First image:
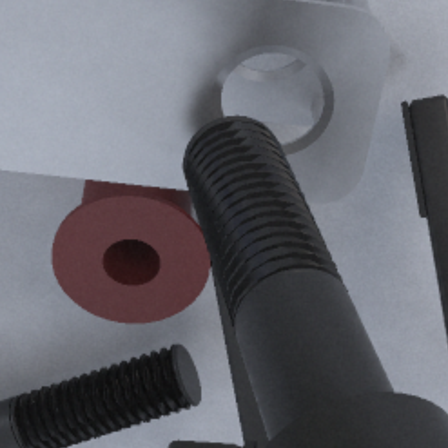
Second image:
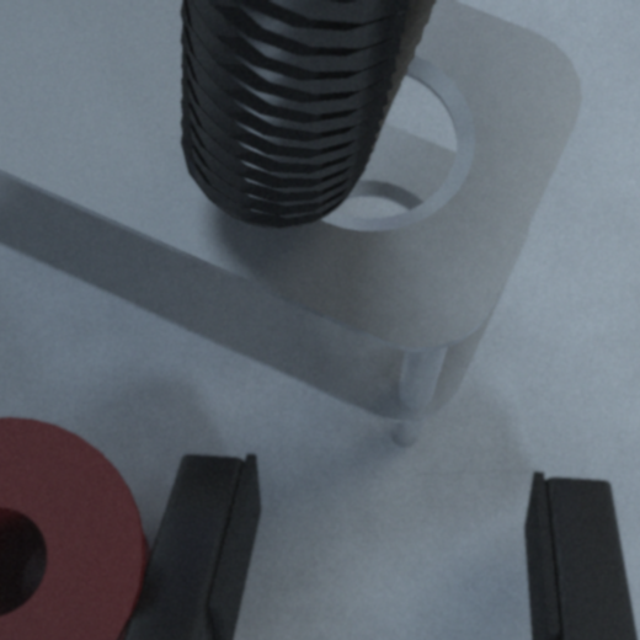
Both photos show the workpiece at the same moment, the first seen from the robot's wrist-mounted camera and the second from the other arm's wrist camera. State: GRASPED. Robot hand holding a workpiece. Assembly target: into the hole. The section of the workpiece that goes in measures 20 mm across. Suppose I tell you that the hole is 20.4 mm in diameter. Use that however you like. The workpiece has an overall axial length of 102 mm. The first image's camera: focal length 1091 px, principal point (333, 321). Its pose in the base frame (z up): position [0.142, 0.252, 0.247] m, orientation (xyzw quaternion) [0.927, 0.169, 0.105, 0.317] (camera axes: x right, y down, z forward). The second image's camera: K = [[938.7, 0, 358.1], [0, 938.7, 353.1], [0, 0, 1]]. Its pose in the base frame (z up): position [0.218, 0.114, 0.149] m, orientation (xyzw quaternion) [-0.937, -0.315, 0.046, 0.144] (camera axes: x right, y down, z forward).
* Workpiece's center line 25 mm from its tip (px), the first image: (258, 227)
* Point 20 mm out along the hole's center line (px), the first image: (277, 154)
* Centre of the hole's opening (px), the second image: (370, 135)
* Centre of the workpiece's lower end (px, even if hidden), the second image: (274, 147)
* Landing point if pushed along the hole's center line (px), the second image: (279, 178)
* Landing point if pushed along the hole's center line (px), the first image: (230, 141)
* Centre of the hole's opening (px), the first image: (272, 103)
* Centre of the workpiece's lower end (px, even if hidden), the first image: (231, 158)
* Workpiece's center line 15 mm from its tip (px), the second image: (289, 73)
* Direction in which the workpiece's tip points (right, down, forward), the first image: [-0.26, -0.61, 0.75]
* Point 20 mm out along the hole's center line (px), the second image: (374, 27)

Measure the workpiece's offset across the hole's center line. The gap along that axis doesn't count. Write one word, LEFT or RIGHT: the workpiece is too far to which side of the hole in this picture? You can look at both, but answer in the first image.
LEFT
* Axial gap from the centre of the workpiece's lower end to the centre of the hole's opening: 7 mm

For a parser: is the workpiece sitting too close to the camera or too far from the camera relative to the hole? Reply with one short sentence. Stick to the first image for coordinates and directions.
It is too far from the camera.
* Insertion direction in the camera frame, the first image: [-0.09, -0.62, 0.78]

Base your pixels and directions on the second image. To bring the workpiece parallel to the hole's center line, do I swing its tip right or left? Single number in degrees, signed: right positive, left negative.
10

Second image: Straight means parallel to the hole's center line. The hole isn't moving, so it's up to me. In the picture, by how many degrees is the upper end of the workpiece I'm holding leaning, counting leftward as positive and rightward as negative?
-10°

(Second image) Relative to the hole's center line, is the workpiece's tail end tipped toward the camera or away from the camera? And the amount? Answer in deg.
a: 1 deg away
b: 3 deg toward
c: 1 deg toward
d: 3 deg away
b

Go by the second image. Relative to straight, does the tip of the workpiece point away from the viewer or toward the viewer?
away
